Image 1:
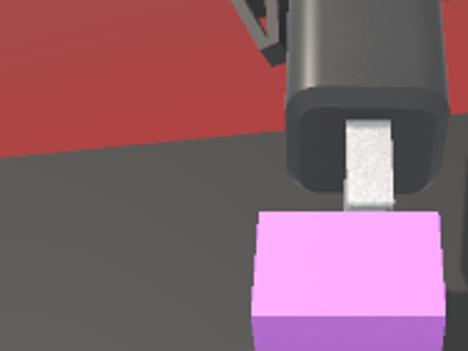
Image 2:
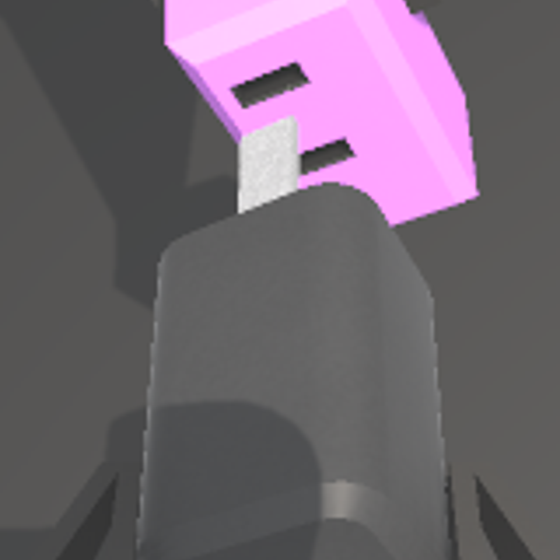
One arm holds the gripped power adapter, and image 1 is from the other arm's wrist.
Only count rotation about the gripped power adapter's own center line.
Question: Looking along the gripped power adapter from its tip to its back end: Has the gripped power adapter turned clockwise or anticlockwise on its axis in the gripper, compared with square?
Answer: clockwise
